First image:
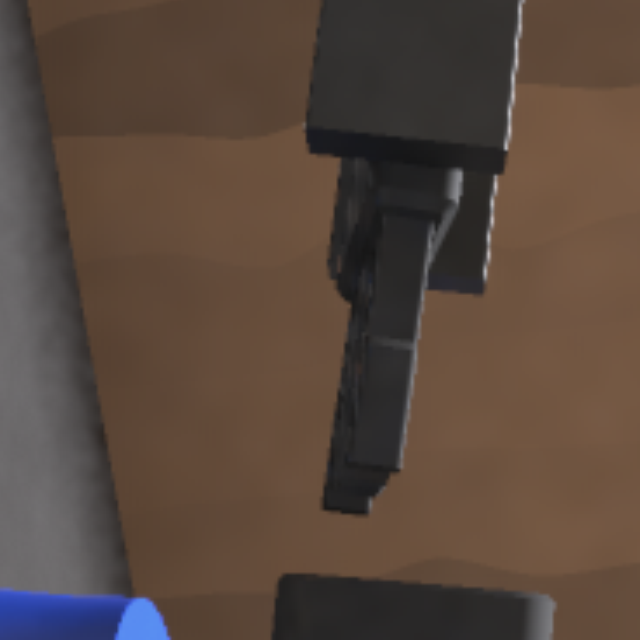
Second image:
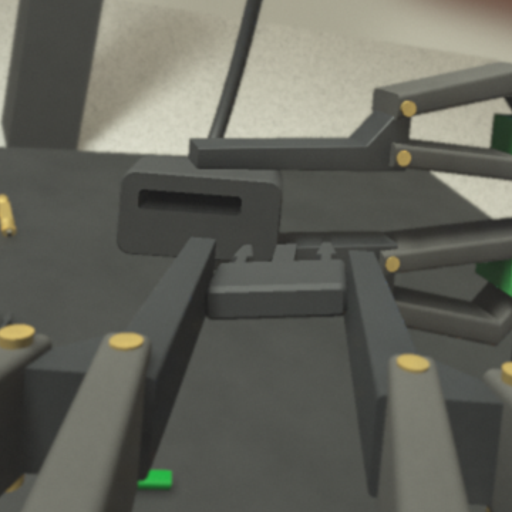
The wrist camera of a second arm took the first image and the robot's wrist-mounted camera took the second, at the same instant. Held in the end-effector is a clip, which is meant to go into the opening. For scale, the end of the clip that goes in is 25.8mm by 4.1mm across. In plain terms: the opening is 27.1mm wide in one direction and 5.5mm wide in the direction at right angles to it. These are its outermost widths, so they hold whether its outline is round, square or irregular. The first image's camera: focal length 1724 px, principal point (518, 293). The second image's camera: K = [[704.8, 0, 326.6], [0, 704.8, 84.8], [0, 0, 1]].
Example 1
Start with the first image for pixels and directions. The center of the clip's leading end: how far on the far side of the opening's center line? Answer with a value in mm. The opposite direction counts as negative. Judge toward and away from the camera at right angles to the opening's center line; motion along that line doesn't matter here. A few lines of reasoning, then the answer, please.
The first image: leading end at (357, 491), opening at (457, 599)
The second image: leading end at (287, 251), opening at (190, 202)
Let g be the gap along the axis, d the offset away from the first image's camera, and s the offset to the right in the first image
s ≈ -9.4 mm
In the first image it looks 7.7 mm out along the axis: 1.0 g - 0.04 d = 7.7
In the second image it looks 28.0 mm across the axis (right is positive): -0.93 d - 0.36 s = 28.0
Solving: g = 6.6 mm, d = -26.5 mm
=> -26.5
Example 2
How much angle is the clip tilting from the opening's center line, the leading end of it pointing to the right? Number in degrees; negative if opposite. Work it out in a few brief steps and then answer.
Leading end at (357, 491)
20 mm back along its center line: (391, 253)
If it were straight, that would be at (382, 246)
The difference has a component of 9.2 px to the right
At about 12.16 px/mm, that's 9.2 / 12.16 = 0.8 mm
Its back end leans asin(0.8 / 20) = 2° that way, so its leading end points to the left
=> -2
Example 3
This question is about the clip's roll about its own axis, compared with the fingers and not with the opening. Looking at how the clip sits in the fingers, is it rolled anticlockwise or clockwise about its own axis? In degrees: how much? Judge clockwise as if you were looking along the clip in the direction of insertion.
Anticlockwise, 7 degrees
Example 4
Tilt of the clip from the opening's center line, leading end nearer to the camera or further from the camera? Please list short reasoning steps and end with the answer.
Leading end at (357, 491)
20 mm back along its center line: (391, 253)
If it were straight, that would be at (382, 246)
The difference has a component of 4.6 px further from the camera
At about 2.9 px/mm, that's 4.6 / 2.9 = 1.6 mm
Its back end leans asin(1.6 / 20) = 5° that way, so its leading end points nearer to the camera
=> Nearer
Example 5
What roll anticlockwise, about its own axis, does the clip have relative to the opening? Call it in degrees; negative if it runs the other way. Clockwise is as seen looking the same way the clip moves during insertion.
7
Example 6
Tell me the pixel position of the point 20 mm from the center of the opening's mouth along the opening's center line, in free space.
(475, 388)
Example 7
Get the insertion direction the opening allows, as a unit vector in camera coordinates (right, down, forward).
[-0.08, 0.97, -0.22]
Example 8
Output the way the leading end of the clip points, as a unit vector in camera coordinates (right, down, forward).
[-0.11, 0.95, -0.30]
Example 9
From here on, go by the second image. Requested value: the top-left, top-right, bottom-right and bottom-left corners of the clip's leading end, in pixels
(242, 245), (331, 242), (332, 258), (242, 260)
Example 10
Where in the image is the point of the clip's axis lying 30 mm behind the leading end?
(278, 290)
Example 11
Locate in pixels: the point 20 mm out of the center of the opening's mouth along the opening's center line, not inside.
(179, 224)
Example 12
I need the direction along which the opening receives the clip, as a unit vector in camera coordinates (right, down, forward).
[-0.07, -0.09, 0.99]
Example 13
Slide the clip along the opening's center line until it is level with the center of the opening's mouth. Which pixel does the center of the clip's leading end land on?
(286, 243)
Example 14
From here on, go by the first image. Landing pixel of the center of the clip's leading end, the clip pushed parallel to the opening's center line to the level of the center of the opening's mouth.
(349, 575)
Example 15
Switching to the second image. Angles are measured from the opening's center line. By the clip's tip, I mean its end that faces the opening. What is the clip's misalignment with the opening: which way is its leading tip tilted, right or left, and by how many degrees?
Right, 5 degrees
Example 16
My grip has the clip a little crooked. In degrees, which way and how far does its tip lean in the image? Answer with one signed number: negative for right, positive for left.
-5°
